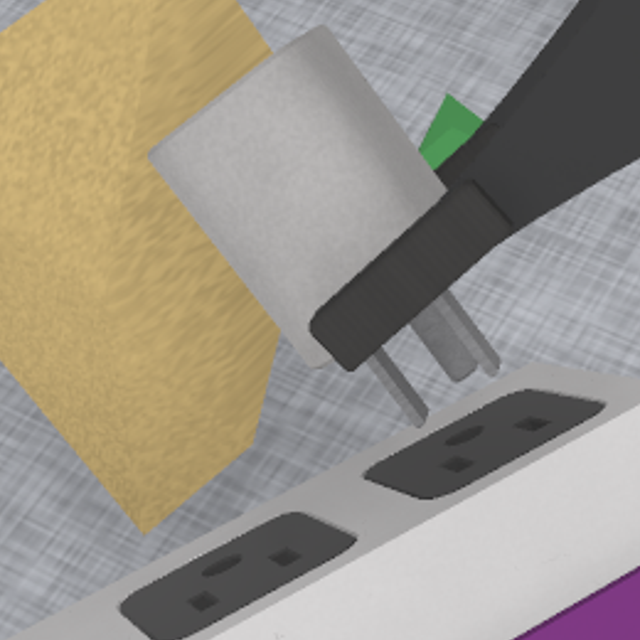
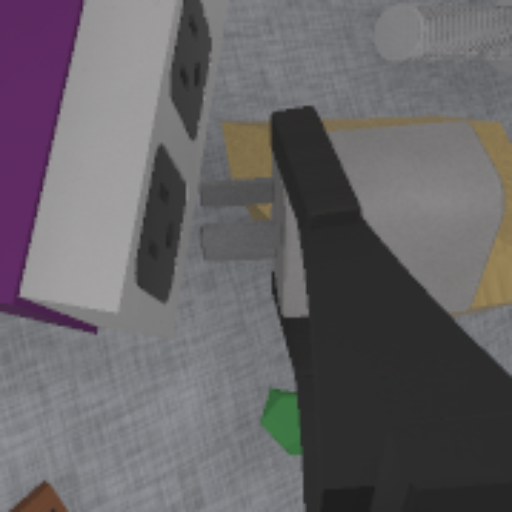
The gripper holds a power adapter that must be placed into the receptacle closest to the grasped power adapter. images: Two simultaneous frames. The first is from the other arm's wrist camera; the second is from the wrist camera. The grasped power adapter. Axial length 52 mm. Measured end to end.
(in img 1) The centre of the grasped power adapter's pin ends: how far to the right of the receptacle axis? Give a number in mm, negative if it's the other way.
+0.9
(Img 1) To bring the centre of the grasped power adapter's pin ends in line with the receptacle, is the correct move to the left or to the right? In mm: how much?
Left, 0.9 mm
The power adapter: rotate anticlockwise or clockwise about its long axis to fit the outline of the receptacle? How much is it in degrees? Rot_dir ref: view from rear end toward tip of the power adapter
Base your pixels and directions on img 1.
Anticlockwise, 30 degrees
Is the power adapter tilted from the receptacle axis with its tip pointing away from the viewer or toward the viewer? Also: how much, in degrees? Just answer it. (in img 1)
Toward, 3 degrees
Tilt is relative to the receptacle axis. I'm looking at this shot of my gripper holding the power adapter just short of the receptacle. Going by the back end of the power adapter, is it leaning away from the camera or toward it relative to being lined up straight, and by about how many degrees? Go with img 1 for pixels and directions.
Away from the camera, 3°
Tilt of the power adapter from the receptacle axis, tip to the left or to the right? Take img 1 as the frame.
Right
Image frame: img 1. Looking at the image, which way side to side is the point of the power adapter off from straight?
Right
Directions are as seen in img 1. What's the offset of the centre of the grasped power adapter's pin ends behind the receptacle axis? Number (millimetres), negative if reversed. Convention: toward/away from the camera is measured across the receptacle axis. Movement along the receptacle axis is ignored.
-1.4
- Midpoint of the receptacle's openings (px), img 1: (480, 440)
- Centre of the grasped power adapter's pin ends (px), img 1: (463, 385)
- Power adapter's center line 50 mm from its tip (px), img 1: (245, 96)
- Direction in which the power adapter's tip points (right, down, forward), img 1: [0.59, 0.77, 0.23]
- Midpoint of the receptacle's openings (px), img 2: (164, 228)
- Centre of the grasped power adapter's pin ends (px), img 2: (201, 232)
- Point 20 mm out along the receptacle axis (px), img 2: (256, 238)
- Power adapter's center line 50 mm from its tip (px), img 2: (456, 219)
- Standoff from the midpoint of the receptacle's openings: 8.8 mm
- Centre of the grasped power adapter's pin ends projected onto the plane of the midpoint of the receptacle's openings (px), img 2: (162, 228)
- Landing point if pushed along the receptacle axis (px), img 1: (486, 440)
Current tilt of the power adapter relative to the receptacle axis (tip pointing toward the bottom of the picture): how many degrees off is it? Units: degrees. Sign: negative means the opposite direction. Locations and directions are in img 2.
+10
